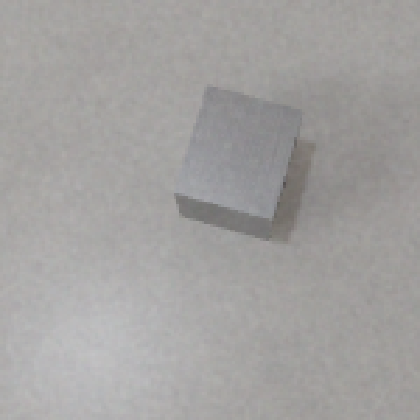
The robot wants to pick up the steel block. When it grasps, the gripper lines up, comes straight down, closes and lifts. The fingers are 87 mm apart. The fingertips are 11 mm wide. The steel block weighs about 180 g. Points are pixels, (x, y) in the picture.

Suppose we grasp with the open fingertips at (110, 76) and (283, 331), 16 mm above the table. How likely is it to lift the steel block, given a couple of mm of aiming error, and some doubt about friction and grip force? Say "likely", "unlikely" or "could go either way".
unlikely
